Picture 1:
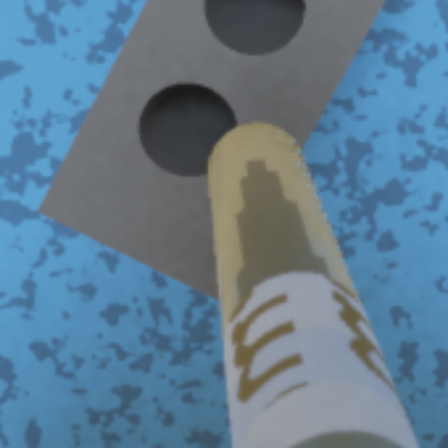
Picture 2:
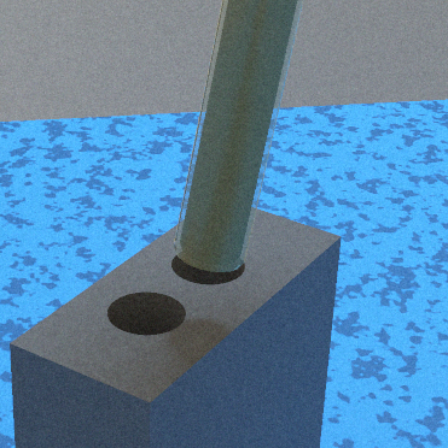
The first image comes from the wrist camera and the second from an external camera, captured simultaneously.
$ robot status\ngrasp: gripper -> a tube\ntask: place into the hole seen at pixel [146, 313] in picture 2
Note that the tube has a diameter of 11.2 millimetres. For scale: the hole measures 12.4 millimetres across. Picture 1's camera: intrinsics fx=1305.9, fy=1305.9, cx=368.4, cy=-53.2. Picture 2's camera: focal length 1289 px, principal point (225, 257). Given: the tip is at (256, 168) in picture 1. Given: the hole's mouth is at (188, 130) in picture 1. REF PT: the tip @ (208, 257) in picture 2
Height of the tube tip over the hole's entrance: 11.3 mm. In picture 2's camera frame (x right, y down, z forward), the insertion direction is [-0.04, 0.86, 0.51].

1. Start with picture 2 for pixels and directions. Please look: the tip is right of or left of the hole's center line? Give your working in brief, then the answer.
Tip at (208, 257), hole at (146, 313)
Gap along the axis ≈ 11.3 mm
Pushed straight in, it lands at (205, 319)
Its miss has a component of 59.5 px right
Scale that way ≈ 6.36 px/mm
Offset = 59.5 / 6.36 = 9.4 mm
Final answer: Right

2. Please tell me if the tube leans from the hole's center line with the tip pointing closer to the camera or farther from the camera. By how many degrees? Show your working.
If it were straight, the tube would be seen about 59° from end-on
It's seen about 66° from end-on
Its tail end leans 66 - 59 = 7° farther from the camera, so its tip points closer to the camera
Final answer: Closer, 7°

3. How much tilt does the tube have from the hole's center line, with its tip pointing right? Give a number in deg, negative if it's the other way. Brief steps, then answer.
Tip at (208, 257)
30 mm back along its center line: (248, 70)
If it were straight, that would be at (216, 74)
The difference has a component of 32.6 px right
At about 7.04 px/mm, that's 32.6 / 7.04 = 4.6 mm
Its tail end leans asin(4.6 / 30) = 9° that way, so its tip points left
Final answer: -9

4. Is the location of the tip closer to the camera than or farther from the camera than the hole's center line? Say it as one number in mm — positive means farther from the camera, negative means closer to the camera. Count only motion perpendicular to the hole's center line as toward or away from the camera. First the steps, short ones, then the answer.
Picture 2: tip at (208, 257), hole at (146, 313)
Picture 1: tip at (256, 168), hole at (188, 130)
Let g be the gap along the axis, d the offset away from picture 2's camera, and s the offset to the right in picture 2
s ≈ 9.3 mm
In picture 2 it looks 8.6 mm out along the axis: 0.84 g + 0.55 d - 0.02 s = 8.6
In picture 1 it looks 1.3 mm out along the axis: 0.37 g - 0.83 d - 0.41 s = 1.3
Solving: g = 11.2 mm, d = -1.2 mm
Final answer: -1.2
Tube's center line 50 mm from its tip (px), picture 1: (294, 328)
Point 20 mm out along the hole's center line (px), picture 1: (163, 193)
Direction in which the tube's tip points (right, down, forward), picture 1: [-0.15, -0.09, 0.99]
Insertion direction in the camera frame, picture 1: [0.00, -0.21, 0.98]
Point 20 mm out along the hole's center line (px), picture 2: (148, 201)
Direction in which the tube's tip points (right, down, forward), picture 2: [-0.19, 0.90, 0.40]
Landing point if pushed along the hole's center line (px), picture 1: (263, 134)

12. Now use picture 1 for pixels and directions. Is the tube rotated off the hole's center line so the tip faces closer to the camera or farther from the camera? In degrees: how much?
Farther, 9°
